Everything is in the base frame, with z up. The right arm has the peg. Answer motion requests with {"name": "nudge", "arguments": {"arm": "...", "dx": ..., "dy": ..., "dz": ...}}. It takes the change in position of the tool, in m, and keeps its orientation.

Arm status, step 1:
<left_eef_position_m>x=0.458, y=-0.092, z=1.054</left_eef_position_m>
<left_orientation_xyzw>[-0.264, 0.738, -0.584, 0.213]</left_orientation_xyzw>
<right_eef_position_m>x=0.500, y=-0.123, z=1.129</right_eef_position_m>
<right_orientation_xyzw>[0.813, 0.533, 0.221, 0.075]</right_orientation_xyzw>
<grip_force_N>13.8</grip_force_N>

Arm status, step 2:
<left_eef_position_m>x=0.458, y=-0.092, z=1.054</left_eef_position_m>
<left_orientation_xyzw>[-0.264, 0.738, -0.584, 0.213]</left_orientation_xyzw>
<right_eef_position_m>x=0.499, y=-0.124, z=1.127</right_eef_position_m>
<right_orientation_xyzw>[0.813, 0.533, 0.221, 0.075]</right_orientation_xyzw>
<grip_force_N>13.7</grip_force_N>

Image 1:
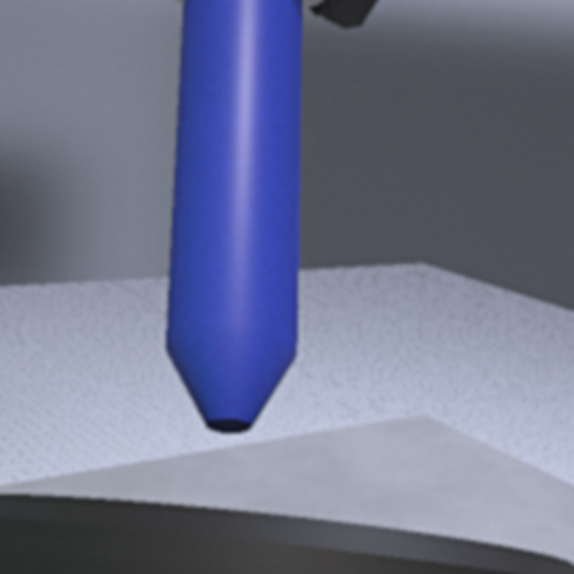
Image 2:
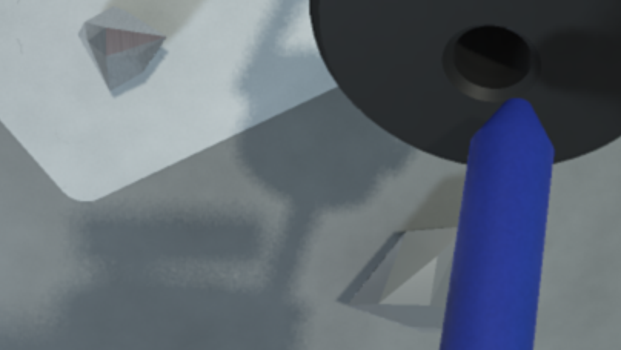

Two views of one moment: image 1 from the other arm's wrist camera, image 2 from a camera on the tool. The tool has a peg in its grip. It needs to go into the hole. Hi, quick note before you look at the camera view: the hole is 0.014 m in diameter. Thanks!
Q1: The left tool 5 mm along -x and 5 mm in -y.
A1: {"name": "nudge", "arguments": {"arm": "left", "dx": -0.005, "dy": -0.005, "dz": 0.000}}

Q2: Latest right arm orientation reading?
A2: [0.813, 0.533, 0.221, 0.075]
